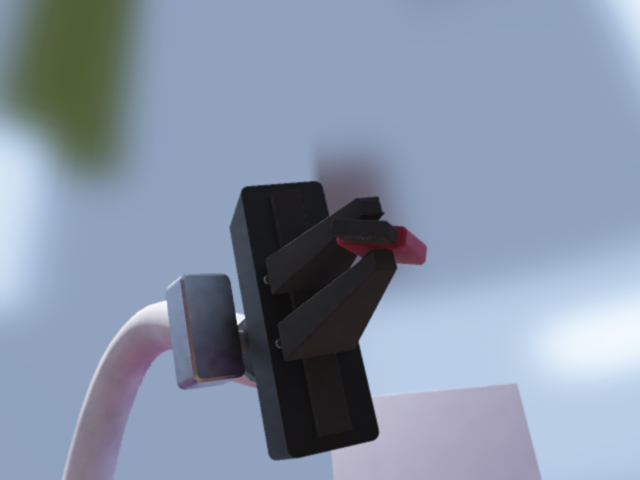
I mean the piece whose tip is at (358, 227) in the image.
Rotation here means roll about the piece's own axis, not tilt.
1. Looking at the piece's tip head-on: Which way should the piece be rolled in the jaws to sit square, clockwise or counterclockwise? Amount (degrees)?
22° counterclockwise

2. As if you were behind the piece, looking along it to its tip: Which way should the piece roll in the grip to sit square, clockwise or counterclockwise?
clockwise

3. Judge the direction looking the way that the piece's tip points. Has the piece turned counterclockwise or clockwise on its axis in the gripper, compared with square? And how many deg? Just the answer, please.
22° counterclockwise

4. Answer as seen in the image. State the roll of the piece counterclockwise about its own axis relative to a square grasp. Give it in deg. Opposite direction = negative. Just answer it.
-22
